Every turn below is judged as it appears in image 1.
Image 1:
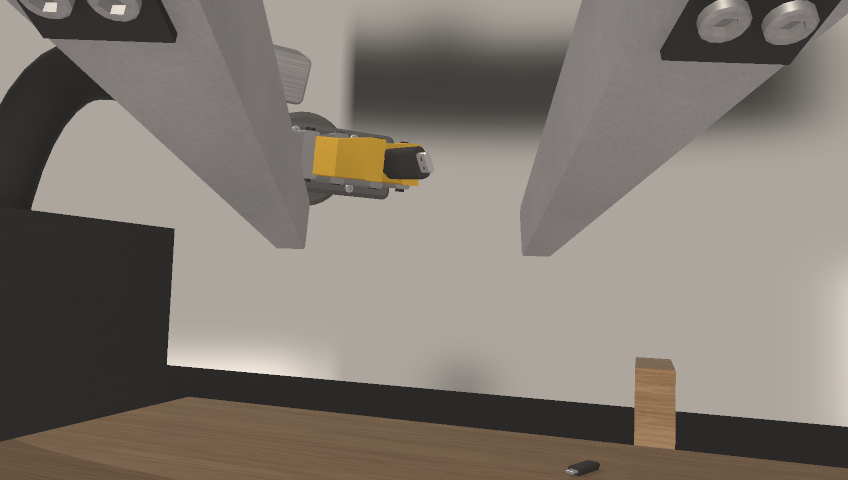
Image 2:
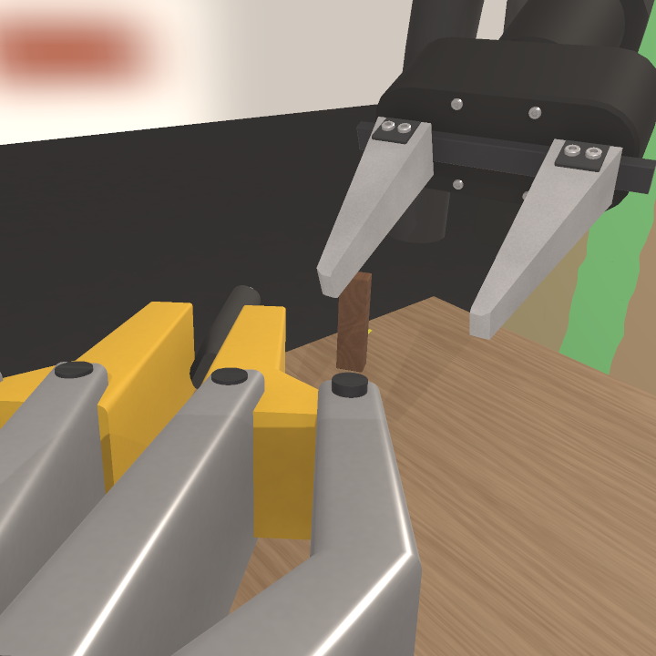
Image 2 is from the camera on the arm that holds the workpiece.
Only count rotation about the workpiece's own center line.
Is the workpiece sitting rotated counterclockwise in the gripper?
Yes
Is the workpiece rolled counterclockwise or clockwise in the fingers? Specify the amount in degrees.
Counterclockwise, 25.5°
